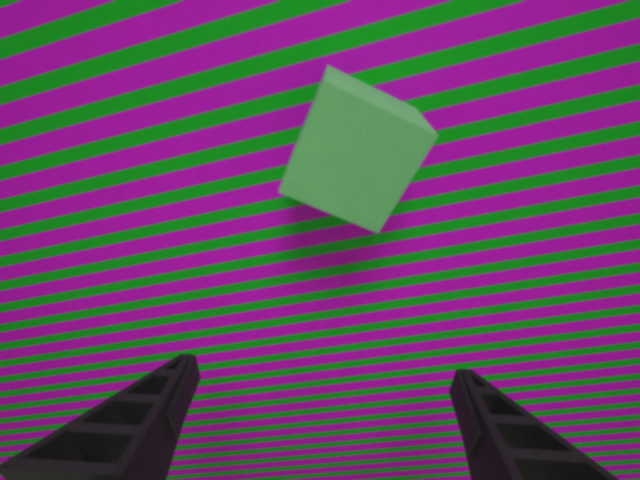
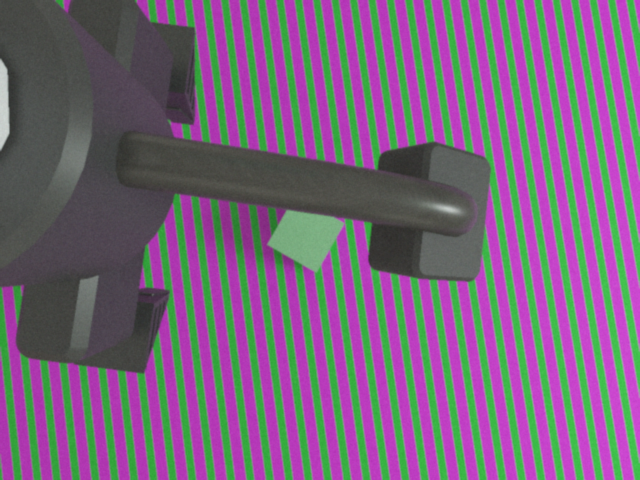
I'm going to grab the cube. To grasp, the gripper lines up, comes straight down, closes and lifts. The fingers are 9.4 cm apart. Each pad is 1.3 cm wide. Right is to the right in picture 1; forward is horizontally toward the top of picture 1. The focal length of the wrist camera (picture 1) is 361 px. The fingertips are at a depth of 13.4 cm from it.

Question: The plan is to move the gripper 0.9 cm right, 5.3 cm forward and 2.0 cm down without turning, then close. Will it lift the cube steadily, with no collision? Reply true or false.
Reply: false

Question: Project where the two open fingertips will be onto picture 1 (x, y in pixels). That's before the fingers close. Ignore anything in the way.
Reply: (216, 215) and (494, 227)

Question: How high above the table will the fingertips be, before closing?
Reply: 2.2 cm
